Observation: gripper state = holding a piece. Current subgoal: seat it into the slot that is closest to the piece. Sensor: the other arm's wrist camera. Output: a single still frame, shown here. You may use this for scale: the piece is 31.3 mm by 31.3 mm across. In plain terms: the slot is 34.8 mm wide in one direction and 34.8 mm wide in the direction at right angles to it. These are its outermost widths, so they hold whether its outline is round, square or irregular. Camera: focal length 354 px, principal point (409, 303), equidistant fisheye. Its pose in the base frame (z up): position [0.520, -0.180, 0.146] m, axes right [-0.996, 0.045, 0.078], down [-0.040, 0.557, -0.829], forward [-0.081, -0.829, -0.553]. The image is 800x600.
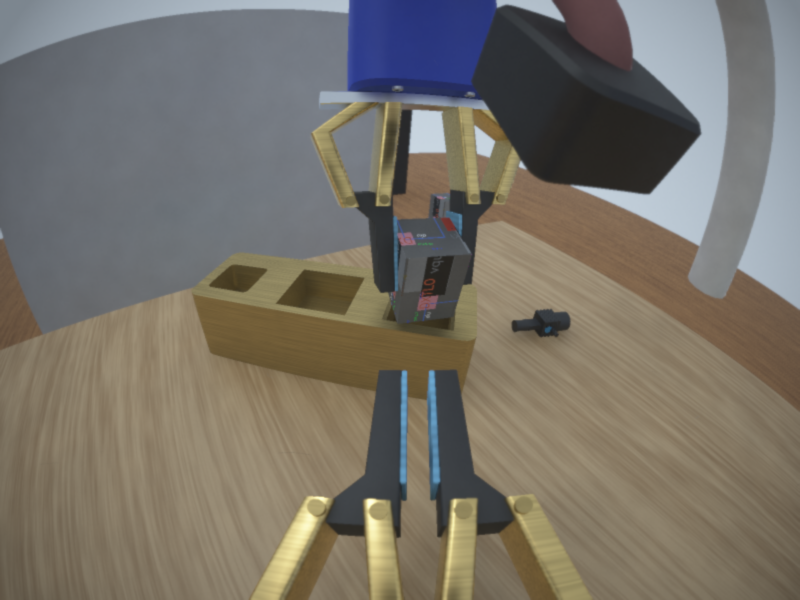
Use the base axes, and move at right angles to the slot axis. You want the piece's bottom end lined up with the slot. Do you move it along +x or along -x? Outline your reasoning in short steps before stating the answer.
Move right ≈ 2.6 mm, along [-0.99, 0.13, 0.00]
Move farther from the camera ≈ 2.3 mm, along [-0.13, -0.99, 0.00]
x: 2.6 × -0.99 + 2.3 × -0.13 = -2.9 mm
So: -x
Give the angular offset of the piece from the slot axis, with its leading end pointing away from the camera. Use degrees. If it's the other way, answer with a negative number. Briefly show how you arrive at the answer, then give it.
If it were straight, the piece would be seen about 57° from end-on
It's seen about 46° from end-on
Its top leans 57 - 46 = 11° closer to the camera, so its leading end points farther from the camera
So: 11
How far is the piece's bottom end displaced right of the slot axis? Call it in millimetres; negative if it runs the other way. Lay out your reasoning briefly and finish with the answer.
Leading end at (418, 299), slot at (422, 305)
Gap along the axis ≈ 4.9 mm
Pushed straight in, it lands at (417, 306)
Its miss has a component of 4.5 px left
Scale that way ≈ 1.76 px/mm
Offset = 4.5 / 1.76 = 2.6 mm
So: -2.6
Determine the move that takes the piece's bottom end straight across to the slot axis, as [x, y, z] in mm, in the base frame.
[-2.8, -1.9, 0.0]
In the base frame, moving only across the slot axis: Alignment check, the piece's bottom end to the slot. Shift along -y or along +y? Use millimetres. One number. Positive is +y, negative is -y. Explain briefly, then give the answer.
Move right ≈ 2.6 mm, along [-0.99, 0.13, 0.00]
Move farther from the camera ≈ 2.3 mm, along [-0.13, -0.99, 0.00]
y: 2.6 × 0.13 + 2.3 × -0.99 = -1.9 mm
So: -1.9
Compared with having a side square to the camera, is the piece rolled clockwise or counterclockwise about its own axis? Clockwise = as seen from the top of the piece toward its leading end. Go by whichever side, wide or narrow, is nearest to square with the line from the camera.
counterclockwise
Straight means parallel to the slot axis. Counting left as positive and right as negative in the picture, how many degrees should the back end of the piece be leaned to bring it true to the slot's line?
3°
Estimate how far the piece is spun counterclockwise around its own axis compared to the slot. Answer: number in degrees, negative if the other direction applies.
25
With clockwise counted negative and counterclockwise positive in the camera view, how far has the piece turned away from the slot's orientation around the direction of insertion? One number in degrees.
+25°
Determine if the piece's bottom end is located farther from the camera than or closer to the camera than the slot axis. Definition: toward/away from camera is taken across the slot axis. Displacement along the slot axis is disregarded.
closer
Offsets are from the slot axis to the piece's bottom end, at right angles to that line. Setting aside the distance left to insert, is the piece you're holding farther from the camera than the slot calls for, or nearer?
Nearer
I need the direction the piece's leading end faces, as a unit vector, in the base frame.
[0.03, -0.21, -0.98]
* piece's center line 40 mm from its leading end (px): (429, 241)
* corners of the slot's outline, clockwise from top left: (397, 285), (453, 294), (450, 327), (386, 317)
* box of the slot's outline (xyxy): [386, 285, 453, 327]
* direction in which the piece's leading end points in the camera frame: [-0.12, 0.69, 0.71]
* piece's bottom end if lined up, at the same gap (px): (422, 298)
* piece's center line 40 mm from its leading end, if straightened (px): (425, 233)
